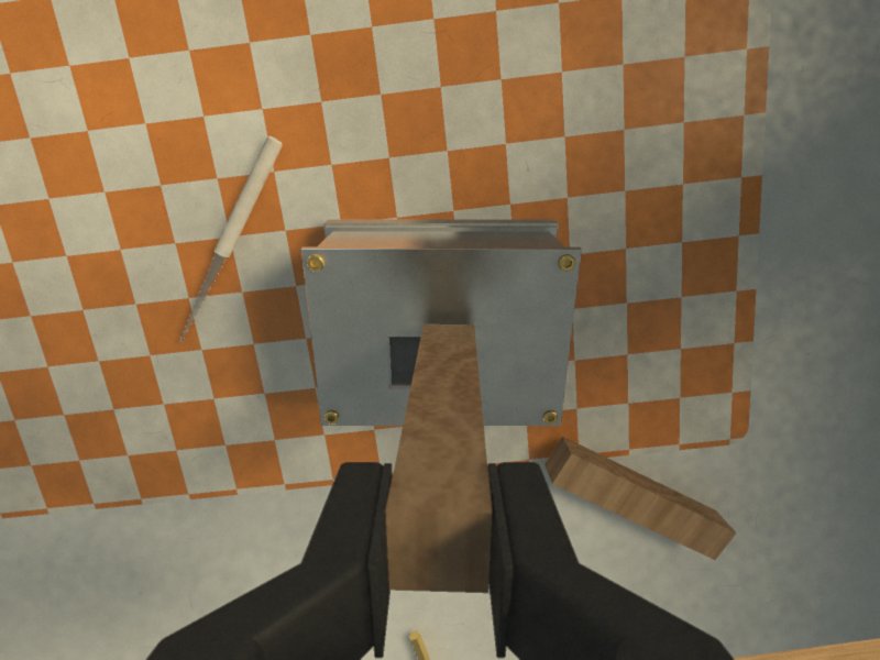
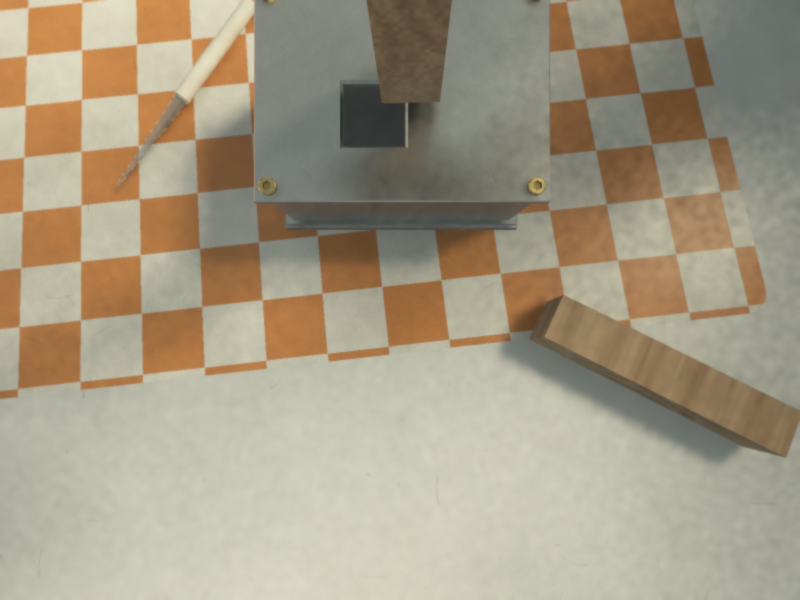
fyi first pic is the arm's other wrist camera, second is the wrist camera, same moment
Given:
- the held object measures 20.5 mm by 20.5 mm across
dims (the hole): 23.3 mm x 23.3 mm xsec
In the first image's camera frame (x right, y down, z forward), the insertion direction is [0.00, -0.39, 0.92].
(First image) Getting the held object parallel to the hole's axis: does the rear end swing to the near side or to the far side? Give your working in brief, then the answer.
Leading end at (448, 347)
50 mm back along its center line: (445, 408)
If it were straight, that would be at (451, 415)
The difference has a component of 6.5 px to the near side
At about 2.72 px/mm, that's 6.5 / 2.72 = 2.4 mm
Its rear end leans asin(2.4 / 50) = 3° that way, so its leading end points to the far side
Answer: far side
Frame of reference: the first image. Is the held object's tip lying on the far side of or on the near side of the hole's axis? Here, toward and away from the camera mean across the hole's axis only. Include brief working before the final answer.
The first image: leading end at (448, 347), hole at (417, 363)
The second image: leading end at (410, 74), hole at (373, 114)
Let g be the gap along the axis, d the offset away from the first image's camera, and s the offset to the right in the first image
s ≈ 13.1 mm
In the first image it looks -7.5 mm out along the axis: 0.46 g + 0.89 d - 0.06 s = -7.5
In the second image it looks 10.9 mm out along the axis: 0.42 g - 0.89 d - 0.16 s = 10.9
Solving: g = 7.1 mm, d = -11.2 mm
Answer: near side
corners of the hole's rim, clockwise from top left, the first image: (389, 338), (444, 338), (443, 386), (391, 386)
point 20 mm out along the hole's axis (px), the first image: (414, 386)
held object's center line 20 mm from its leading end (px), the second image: (410, 34)
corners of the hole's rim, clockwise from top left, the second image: (342, 82), (405, 82), (405, 145), (342, 145)
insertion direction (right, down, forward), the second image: [0.00, 0.00, 1.00]
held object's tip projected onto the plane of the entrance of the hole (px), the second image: (410, 85)
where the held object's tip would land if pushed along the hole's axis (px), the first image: (448, 340)
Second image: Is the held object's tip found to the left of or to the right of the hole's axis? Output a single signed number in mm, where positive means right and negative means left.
13.9
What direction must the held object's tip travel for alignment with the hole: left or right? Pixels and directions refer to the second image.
left
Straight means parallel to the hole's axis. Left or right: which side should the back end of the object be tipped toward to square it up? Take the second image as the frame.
Right
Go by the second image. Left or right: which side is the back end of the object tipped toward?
Left
